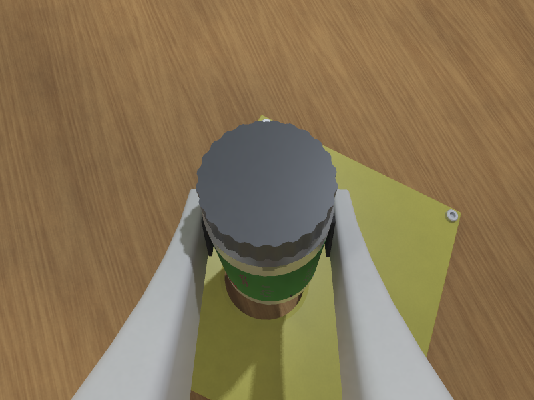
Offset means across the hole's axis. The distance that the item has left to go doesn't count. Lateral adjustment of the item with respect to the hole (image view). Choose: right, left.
Right

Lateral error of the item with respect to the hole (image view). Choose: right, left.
Left

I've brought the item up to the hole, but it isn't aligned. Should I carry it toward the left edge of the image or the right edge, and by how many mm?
The right edge, 3.2 mm

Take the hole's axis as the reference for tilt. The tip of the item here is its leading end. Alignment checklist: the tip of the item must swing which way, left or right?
left

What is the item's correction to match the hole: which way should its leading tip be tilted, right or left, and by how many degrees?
Left, 12 degrees

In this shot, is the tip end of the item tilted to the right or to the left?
It's tilted to the right.
